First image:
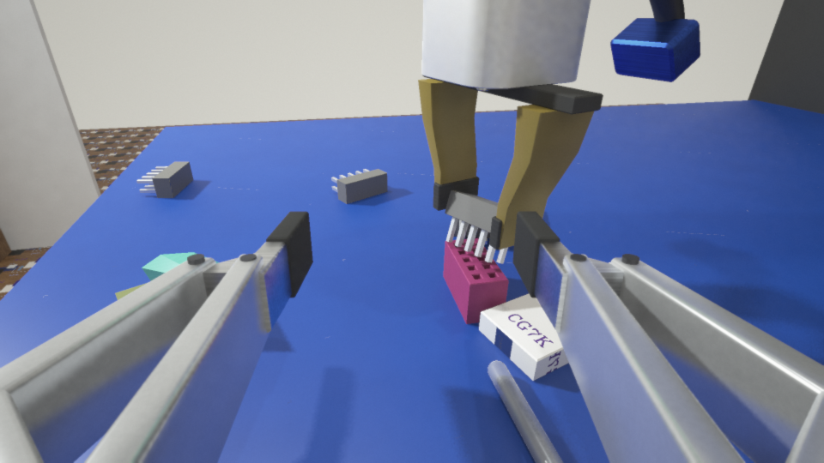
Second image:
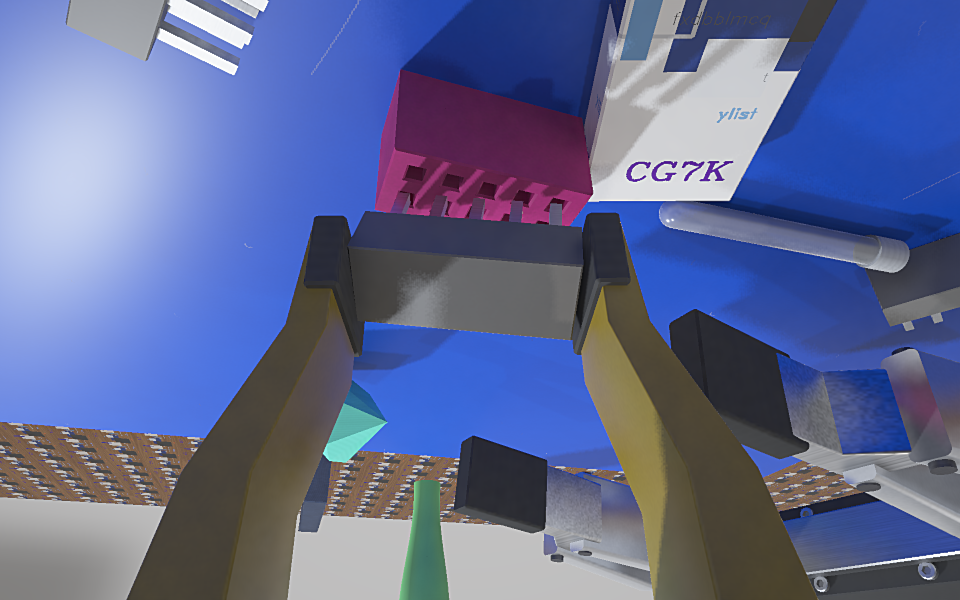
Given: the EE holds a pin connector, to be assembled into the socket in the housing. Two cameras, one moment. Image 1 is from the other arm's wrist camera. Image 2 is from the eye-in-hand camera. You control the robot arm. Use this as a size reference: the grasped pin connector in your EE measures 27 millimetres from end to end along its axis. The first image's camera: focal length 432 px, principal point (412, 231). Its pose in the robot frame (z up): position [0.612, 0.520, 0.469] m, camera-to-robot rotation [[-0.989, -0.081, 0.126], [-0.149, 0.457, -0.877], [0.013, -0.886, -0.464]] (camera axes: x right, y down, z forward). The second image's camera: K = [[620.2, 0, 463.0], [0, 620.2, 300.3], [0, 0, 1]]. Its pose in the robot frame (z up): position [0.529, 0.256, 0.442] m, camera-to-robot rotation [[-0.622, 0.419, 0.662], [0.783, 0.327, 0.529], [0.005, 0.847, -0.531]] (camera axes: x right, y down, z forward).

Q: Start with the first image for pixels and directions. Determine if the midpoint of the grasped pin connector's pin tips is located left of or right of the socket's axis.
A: Left

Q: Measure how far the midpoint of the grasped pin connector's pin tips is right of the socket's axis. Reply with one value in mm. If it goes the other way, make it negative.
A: -1.1

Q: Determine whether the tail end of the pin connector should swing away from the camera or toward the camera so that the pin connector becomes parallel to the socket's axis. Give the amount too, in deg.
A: Toward, 19.1°

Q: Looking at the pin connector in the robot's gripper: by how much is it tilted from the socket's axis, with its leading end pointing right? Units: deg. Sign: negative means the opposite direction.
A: -10.4

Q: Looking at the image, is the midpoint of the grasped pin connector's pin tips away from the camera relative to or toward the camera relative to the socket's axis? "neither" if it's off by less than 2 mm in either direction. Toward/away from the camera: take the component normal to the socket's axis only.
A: neither

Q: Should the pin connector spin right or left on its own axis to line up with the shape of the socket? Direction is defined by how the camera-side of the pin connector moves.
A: Left
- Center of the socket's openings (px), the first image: (474, 258)
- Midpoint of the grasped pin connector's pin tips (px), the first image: (473, 251)
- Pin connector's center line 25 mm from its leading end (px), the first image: (486, 205)
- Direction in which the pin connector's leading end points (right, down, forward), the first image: [-0.25, 0.95, 0.18]
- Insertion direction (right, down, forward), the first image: [-0.01, 0.89, 0.46]
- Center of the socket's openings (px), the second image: (482, 203)
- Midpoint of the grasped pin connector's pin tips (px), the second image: (478, 219)
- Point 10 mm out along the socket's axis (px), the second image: (483, 239)
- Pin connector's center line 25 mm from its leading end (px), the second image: (464, 288)
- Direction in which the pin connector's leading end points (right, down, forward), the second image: [0.13, -0.60, 0.79]
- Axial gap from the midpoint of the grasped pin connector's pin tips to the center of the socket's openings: 4.2 mm
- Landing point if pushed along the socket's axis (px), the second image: (478, 205)
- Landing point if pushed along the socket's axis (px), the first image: (472, 258)
